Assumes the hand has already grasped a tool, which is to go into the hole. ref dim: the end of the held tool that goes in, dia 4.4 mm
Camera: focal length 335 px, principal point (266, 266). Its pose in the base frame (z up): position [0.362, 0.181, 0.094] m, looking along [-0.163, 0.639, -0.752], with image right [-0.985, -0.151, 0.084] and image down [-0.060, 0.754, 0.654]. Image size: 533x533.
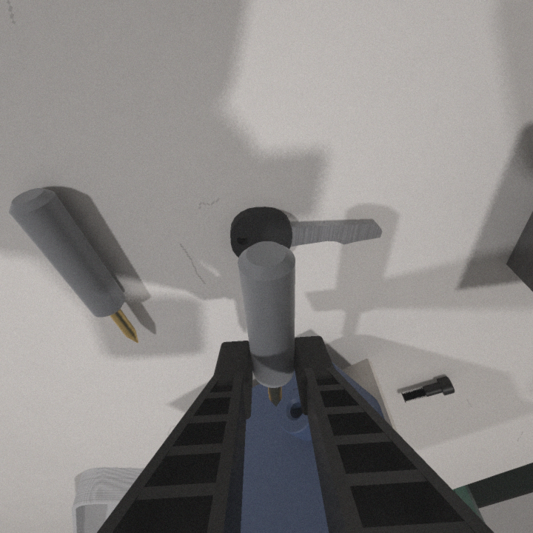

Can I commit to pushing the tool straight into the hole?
Not yet. Tilt the tool's back end 21.8 degrees down in the image and 27.0 degrees away from the camera, pivoting on its tip. Shift the tool 2.2 mm up in the image and 2.0 mm towards the camera. Then slide it straight in.
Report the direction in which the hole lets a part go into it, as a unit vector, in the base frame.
[-0.72, 0.70, 0.00]
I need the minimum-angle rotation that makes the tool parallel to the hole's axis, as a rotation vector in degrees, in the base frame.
[1, 1, 34]
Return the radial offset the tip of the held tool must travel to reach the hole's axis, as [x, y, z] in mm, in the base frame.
[-2.0, -2.1, -0.2]
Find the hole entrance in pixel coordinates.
(294, 409)
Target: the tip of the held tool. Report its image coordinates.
(276, 405)
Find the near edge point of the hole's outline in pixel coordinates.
(300, 412)
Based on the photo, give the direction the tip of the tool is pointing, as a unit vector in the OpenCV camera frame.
[0.05, 0.74, 0.67]
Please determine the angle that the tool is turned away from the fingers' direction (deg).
62.0
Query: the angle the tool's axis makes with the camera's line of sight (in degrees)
25.4
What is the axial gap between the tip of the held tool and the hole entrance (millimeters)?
7.6
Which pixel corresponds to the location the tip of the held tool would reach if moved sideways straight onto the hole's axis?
(282, 402)
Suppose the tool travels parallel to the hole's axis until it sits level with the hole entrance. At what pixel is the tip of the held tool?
(288, 412)
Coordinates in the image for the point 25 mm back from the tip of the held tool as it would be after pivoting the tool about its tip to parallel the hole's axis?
(228, 378)
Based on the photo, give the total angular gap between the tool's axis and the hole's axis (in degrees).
34.2
